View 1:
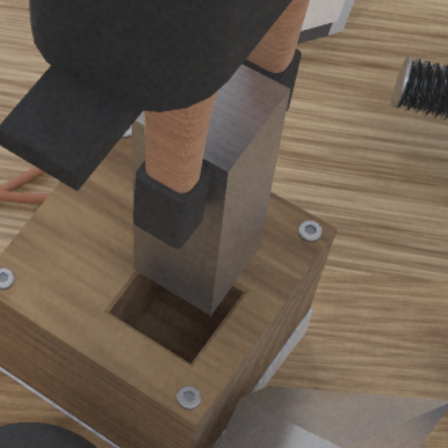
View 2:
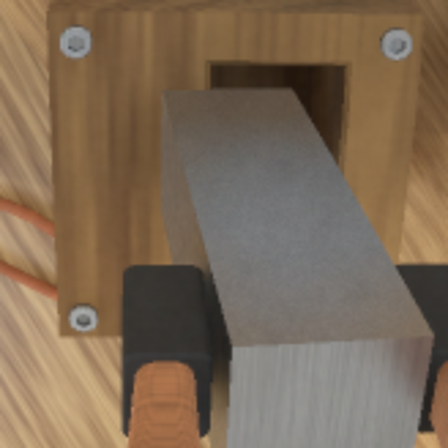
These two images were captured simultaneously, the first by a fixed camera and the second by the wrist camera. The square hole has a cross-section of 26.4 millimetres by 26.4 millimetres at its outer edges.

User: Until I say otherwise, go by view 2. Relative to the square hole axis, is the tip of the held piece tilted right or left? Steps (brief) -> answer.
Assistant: Tip at (225, 149)
50 mm back along its center line: (274, 283)
If it were straight, that would be at (250, 284)
The difference has a component of 23.5 px right
At about 6.77 px/mm, that's 23.5 / 6.77 = 3.5 mm
Its back end leans asin(3.5 / 50) = 4° that way, so its tip points left
So: left
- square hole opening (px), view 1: (176, 300)
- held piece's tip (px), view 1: (196, 258)
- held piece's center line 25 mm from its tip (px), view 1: (200, 219)
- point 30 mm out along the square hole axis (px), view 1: (183, 250)
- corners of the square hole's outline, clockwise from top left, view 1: (162, 241), (244, 290), (191, 362), (108, 310)
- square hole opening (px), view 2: (276, 129)
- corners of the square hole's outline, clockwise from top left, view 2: (210, 65), (347, 66), (337, 190), (207, 190)
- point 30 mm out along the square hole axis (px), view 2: (297, 197)
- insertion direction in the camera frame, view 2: [0.00, -0.44, 0.90]
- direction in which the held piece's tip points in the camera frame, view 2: [-0.07, -0.44, 0.89]
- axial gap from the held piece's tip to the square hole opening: 7.7 mm
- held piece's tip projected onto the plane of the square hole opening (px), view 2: (222, 133)
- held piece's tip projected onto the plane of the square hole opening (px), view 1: (194, 271)
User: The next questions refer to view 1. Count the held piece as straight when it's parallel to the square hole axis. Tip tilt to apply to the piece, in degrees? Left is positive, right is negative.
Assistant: +2°
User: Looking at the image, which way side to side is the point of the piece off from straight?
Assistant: Right
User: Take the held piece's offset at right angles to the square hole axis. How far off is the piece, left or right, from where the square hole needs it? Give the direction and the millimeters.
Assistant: 3.8 mm right
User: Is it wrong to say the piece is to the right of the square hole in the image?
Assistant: No
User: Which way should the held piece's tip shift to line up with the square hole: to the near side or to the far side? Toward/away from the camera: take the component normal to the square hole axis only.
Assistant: near side
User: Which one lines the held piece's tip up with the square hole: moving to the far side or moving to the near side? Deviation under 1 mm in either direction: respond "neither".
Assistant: near side
